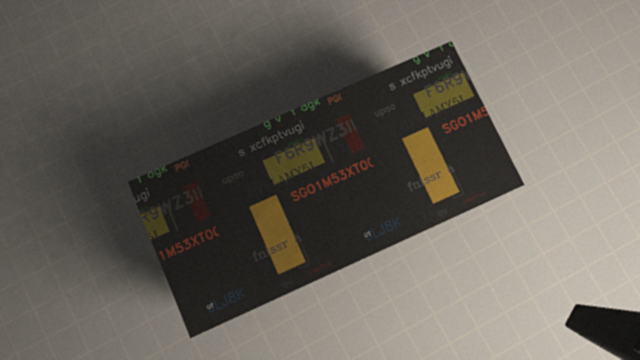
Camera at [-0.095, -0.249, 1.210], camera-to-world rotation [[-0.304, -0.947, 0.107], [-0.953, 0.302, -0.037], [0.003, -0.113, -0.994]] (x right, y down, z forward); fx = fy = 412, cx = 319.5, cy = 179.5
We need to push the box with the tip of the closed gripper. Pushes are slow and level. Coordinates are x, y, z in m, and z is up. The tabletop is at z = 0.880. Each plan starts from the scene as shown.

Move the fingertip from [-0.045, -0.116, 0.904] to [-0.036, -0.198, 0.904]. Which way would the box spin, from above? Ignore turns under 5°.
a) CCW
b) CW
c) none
b

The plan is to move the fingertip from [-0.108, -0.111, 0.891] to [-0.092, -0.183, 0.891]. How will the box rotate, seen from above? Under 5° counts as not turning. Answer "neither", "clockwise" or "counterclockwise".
neither

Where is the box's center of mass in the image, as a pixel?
[325, 190]
